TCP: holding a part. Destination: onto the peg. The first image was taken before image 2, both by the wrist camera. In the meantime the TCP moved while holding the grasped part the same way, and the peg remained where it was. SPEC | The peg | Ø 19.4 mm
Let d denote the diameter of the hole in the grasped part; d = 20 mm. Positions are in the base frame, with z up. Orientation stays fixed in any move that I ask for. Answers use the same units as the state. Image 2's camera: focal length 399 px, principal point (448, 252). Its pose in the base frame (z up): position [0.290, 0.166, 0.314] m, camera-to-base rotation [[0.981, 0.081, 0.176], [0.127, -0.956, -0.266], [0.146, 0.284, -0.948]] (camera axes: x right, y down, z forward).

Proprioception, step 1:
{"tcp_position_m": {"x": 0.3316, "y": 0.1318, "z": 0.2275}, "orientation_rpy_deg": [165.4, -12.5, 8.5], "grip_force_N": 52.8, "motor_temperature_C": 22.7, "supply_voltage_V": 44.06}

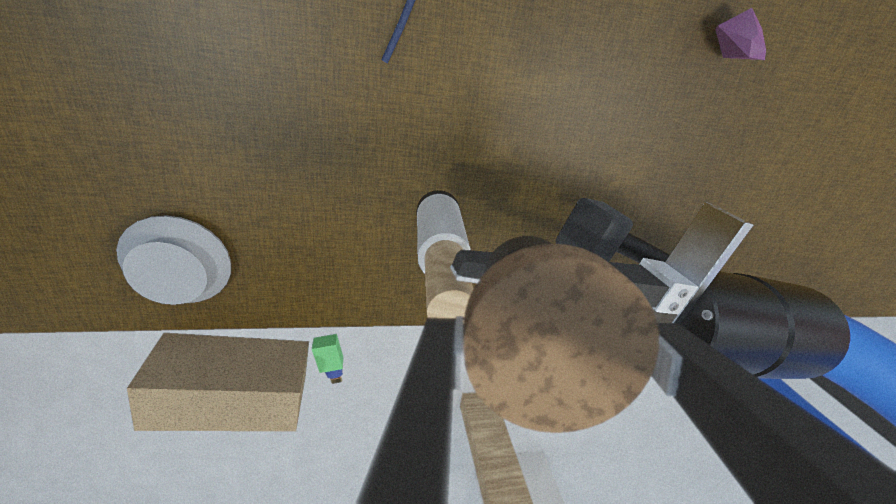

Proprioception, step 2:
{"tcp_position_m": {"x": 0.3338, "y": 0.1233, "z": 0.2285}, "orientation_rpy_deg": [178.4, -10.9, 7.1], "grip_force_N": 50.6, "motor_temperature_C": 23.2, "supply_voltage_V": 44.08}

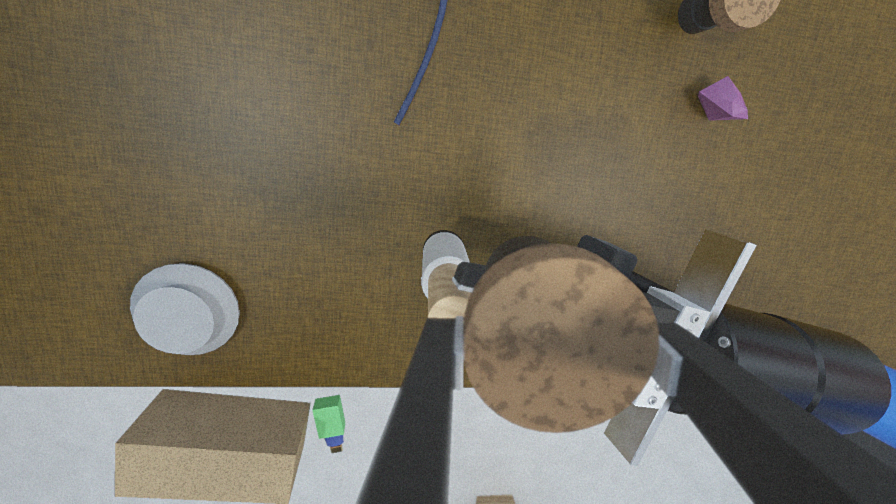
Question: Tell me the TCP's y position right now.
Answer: 0.1233 m

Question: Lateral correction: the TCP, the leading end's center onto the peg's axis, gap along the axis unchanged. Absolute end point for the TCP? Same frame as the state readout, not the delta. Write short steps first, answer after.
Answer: Now at {"x": 0.3338, "y": 0.1233, "z": 0.2285}
Move by {"x": -0.0216, "y": -0.0224, "z": -0.0019}
x: 0.3338 - 0.0216 = 0.3122
y: 0.1233 - 0.0224 = 0.1009
z: 0.2285 - 0.0019 = 0.2266
So: {"x": 0.3122, "y": 0.1009, "z": 0.2266}

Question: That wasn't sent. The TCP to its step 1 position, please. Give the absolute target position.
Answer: {"x": 0.3316, "y": 0.1318, "z": 0.2275}
